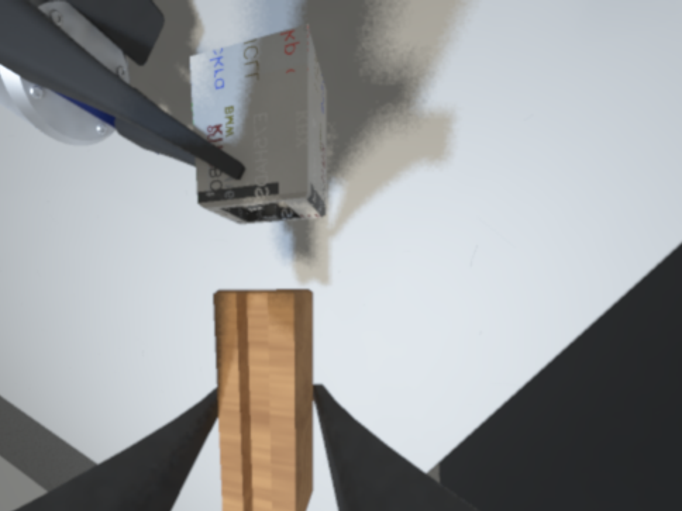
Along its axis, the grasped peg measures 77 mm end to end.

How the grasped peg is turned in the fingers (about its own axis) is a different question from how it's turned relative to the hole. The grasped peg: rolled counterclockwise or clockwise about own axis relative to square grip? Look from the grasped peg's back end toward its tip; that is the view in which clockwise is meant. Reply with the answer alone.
Counterclockwise
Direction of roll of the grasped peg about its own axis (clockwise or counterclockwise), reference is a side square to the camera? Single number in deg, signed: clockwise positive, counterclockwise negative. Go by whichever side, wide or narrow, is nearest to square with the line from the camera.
-21
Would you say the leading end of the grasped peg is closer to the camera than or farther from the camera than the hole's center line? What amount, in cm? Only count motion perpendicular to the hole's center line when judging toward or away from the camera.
Unclear from this view: somewhere between 4.70 cm closer and 3.70 cm closer. I'd look again from closer, or from another side.
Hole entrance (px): [263, 213]
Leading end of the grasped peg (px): [267, 289]
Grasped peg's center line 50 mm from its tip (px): [270, 438]
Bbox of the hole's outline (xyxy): [221, 202, 300, 221]
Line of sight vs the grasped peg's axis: 90°
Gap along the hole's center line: 3.25 cm
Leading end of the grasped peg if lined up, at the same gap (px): [264, 289]
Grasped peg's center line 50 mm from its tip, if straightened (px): [270, 438]
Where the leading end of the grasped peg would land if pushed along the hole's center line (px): [264, 180]
